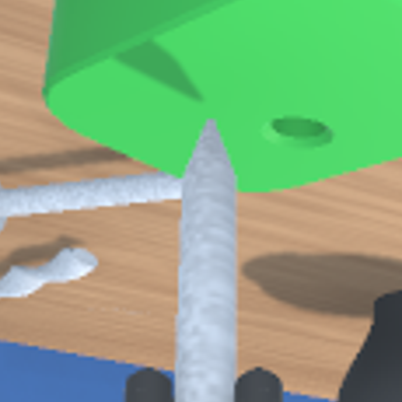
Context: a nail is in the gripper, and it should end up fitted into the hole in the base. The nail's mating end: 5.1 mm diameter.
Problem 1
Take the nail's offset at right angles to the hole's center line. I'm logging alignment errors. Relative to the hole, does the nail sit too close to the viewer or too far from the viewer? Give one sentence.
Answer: It sits too close to the viewer.

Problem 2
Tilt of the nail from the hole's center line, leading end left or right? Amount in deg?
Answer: left, 4°

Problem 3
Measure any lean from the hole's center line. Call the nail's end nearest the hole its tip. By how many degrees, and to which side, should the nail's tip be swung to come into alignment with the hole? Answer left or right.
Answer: 4 degrees, right

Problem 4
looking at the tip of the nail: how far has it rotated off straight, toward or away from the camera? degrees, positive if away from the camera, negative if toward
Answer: +19°
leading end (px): (210, 121)
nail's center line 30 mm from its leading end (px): (205, 386)
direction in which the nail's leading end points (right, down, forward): [0.00, -0.85, 0.52]
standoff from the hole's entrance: 2 mm
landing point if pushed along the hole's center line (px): (212, 105)
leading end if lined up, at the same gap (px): (296, 148)
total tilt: 20°
